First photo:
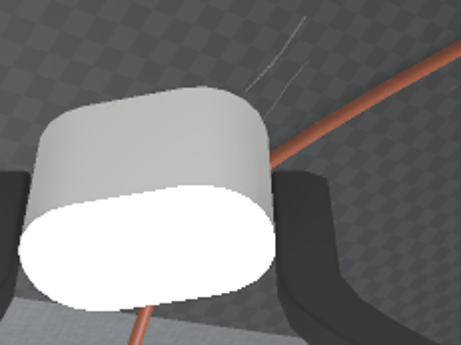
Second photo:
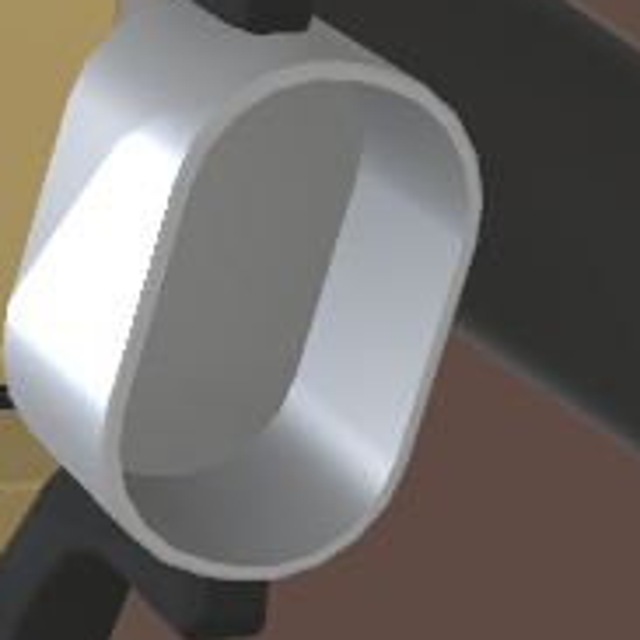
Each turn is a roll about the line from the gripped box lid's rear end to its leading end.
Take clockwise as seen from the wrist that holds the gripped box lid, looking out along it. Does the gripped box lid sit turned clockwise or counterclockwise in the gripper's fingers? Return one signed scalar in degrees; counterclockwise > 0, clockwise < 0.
13

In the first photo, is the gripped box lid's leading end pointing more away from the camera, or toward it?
Away

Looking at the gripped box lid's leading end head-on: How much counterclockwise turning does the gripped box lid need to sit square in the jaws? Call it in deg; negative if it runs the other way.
13
